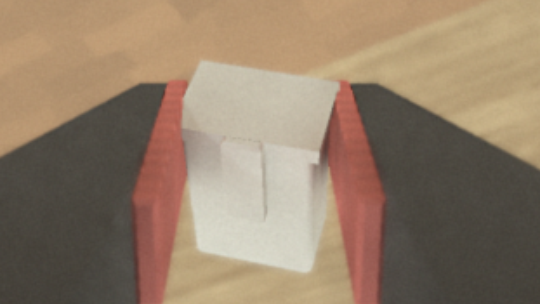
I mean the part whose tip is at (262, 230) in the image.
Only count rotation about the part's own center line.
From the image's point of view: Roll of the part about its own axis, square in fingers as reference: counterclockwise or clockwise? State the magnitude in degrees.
clockwise, 15°
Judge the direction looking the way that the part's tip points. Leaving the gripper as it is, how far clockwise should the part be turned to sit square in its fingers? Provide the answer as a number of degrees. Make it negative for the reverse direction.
-15
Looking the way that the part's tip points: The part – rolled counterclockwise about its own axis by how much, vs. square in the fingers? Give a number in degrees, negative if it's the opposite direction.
-15
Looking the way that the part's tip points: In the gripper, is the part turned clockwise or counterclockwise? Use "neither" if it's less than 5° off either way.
clockwise
